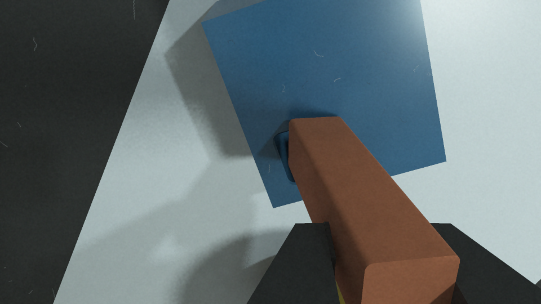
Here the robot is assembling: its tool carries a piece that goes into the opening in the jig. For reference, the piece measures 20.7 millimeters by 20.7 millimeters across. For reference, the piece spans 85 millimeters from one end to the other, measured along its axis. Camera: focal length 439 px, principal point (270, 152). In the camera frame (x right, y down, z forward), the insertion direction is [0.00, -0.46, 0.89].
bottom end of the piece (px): (314, 142)
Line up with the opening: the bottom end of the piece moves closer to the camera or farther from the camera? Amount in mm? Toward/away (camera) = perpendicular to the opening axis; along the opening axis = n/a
farther, 6.4 mm
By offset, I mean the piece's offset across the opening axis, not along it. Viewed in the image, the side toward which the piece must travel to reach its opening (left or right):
Left
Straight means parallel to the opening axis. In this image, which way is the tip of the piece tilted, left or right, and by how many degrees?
Left, 9 degrees
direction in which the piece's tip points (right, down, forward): [-0.14, -0.41, 0.90]
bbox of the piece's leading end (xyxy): [288, 116, 342, 168]
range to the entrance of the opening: 17.8 cm
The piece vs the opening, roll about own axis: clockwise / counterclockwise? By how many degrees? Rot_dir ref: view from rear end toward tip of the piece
clockwise, 18°
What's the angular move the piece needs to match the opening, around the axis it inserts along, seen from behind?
18 degrees counterclockwise
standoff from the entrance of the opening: 4.0 mm
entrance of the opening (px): (309, 153)
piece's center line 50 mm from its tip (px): (355, 211)
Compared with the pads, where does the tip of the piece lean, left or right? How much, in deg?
left, 8°
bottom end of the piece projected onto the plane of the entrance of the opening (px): (313, 138)
